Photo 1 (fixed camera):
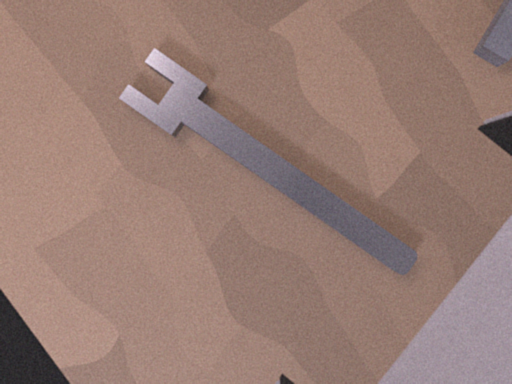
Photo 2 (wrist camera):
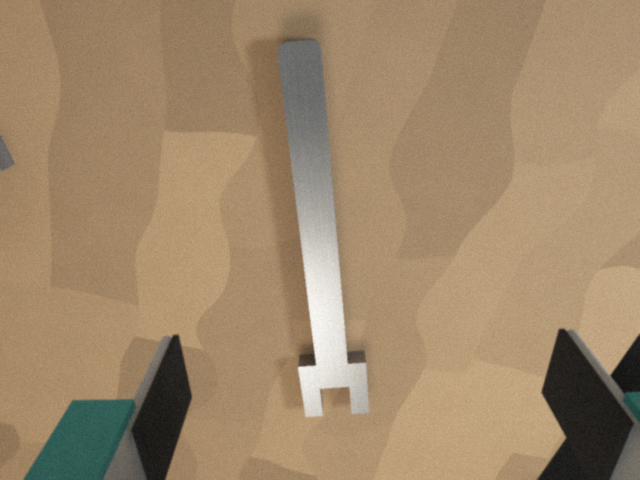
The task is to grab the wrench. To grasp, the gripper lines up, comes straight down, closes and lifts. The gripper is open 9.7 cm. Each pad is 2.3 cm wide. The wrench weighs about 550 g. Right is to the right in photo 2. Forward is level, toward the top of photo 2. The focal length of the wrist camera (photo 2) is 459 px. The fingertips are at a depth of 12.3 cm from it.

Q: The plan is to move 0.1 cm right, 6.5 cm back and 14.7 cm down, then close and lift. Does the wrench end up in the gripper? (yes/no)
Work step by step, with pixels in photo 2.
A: Open fingertips: [263, 276] and [421, 273]
Their height above the table: 0.4 cm
Way in: clear.
The fingers overlap it by 0.8 cm from their tips.
Width at the pads: 2.0 cm
Once gripped, the pads press on it head-on.
Weight: about 550 g
Center of mass: [323, 278], 0.2 cm horizontally from the middle of where it's gripped
The pads can hold that.
Answer: yes

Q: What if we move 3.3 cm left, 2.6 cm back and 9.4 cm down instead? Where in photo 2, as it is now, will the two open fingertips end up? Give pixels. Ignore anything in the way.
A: [177, 267] and [380, 263]

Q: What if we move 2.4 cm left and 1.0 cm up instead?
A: [81, 394] and [470, 389]

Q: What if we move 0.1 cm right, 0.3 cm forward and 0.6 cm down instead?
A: [192, 342] and [544, 336]

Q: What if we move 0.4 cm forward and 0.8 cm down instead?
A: [191, 336] and [540, 331]
